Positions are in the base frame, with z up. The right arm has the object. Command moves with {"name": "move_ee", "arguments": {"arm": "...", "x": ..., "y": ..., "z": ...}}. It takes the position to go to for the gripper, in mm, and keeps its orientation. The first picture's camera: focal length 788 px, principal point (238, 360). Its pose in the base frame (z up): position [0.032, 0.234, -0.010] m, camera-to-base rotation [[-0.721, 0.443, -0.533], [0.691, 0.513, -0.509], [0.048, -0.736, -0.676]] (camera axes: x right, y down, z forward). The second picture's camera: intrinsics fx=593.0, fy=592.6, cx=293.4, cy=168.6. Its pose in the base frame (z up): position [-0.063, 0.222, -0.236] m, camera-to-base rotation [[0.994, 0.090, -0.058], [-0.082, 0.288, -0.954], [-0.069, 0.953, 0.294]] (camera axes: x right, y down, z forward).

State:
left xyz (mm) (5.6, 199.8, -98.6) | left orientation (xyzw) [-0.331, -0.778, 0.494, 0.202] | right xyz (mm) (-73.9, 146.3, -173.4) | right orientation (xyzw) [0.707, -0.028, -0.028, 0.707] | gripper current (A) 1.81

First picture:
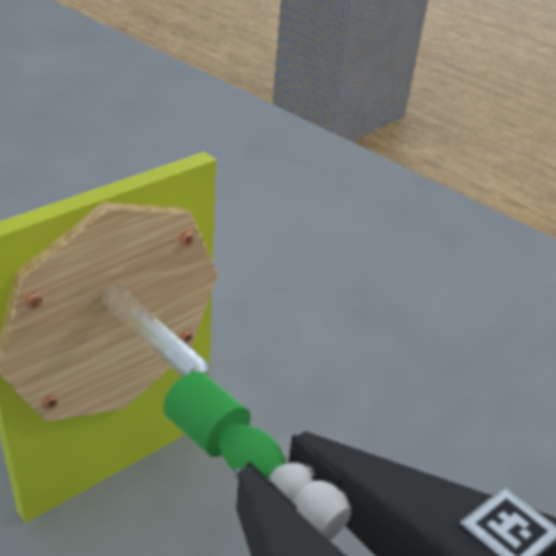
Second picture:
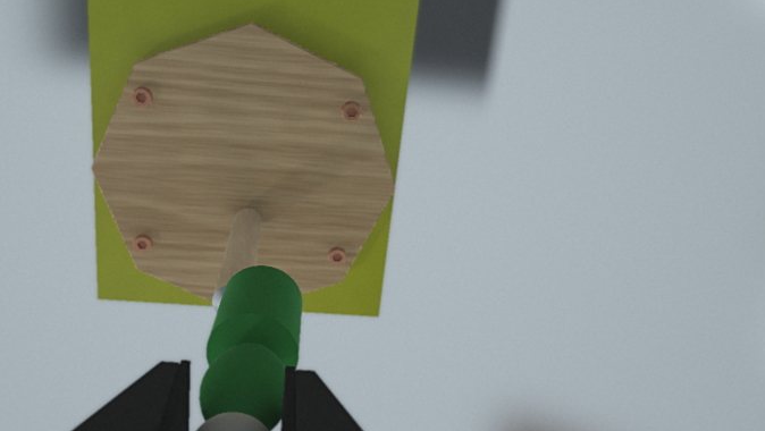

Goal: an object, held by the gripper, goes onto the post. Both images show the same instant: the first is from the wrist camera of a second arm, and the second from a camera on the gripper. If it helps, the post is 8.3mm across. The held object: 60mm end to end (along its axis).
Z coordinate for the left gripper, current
-98.6
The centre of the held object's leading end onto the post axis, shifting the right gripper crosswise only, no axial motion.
{"name": "move_ee", "arguments": {"arm": "right", "x": -80.6, "y": 146.8, "z": -171.0}}
